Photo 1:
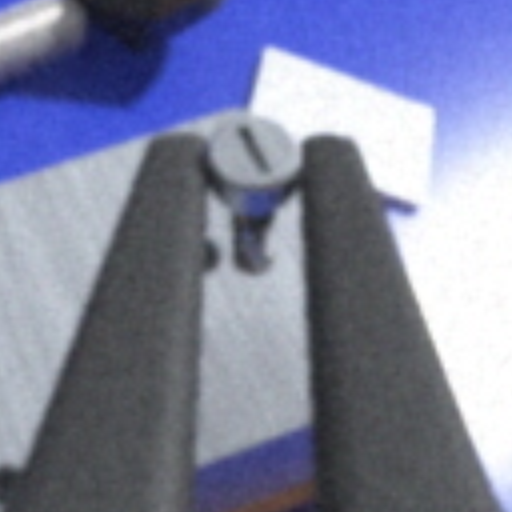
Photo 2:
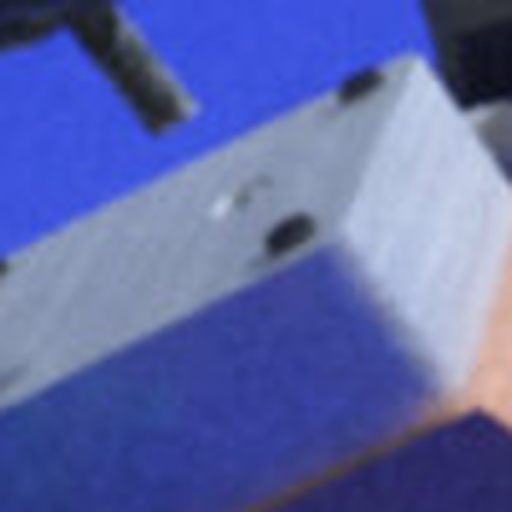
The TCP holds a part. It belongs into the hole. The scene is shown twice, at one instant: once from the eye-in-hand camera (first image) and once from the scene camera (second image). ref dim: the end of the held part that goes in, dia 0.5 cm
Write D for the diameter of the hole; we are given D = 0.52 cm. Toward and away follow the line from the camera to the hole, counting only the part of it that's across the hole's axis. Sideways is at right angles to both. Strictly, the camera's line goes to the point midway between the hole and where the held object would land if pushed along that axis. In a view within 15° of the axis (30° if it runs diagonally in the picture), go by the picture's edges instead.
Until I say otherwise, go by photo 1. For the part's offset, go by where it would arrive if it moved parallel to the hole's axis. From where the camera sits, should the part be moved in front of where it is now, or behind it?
behind

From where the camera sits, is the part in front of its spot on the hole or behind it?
in front

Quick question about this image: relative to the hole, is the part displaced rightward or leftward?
It's displaced rightward.
